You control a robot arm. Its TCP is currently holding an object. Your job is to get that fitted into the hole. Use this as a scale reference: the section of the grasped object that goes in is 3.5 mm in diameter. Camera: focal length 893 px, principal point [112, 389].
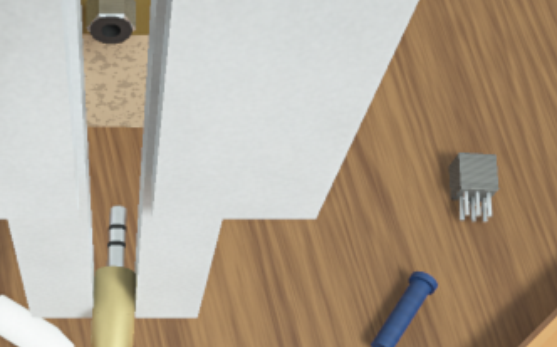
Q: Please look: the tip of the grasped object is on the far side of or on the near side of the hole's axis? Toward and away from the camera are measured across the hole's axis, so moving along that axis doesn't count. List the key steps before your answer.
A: Tip at [118, 208], hole at [111, 30]
Gap along the axis ≈ 38.8 mm
Pushed straight in, it lands at [118, 38]
Its miss has a component of 8.1 px to the far side
Scale that way ≈ 3.23 px/mm
Offset = 8.1 / 3.23 = 2.5 mm
=> Far side
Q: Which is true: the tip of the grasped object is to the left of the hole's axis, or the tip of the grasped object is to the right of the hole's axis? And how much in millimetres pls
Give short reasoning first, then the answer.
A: Tip at [118, 208], hole at [111, 30]
Gap along the axis ≈ 38.8 mm
Pushed straight in, it lands at [118, 38]
Its miss has a component of 7.2 px right
Scale that way ≈ 4.88 px/mm
Offset = 7.2 / 4.88 = 1.5 mm
=> Right, 1.5 mm
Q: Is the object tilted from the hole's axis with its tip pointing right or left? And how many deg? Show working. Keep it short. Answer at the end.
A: Tip at [118, 208]
20 mm back along its center line: [113, 304]
If it were straight, that would be at [118, 304]
The difference has a component of 5.0 px left
At about 5.33 px/mm, that's 5.0 / 5.33 = 0.9 mm
Its tail end leans asin(0.9 / 20) = 3° that way, so its tip points right
=> Right, 3°
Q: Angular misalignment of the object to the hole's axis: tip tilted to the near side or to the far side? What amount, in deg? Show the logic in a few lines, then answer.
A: If it were straight, the object would be seen about 62° from end-on
It's seen about 62° from end-on
Its tail end leans 62 - 62 = 0°
=> 0°
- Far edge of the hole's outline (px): [111, 36]
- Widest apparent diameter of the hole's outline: 20 px
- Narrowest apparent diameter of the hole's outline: 13 px
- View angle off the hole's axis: 52°
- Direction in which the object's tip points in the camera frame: [0.05, -0.96, 0.28]
